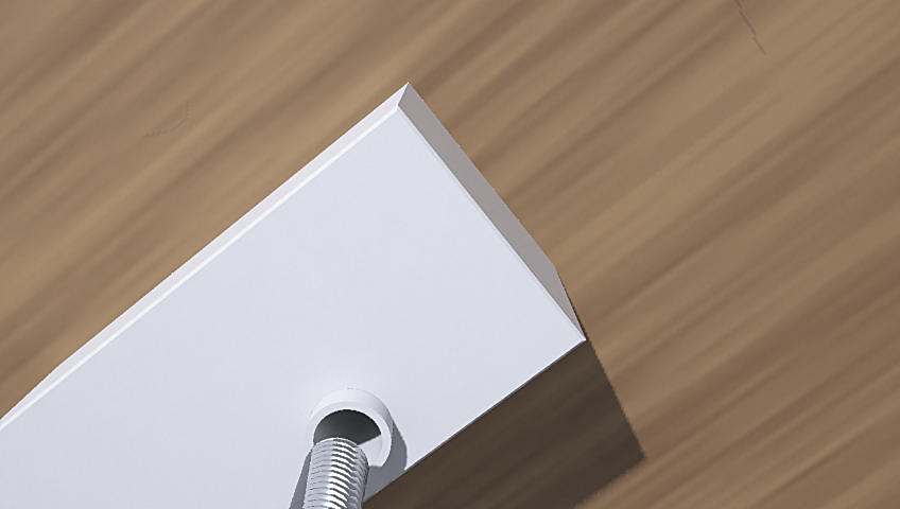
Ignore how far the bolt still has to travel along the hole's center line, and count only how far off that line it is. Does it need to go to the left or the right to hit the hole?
right
